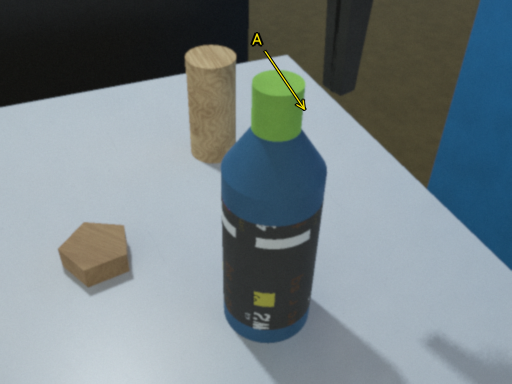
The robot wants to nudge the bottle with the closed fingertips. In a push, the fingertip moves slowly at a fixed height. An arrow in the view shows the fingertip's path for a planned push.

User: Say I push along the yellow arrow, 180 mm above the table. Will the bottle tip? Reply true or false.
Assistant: true

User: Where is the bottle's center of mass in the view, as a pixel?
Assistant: (270, 232)
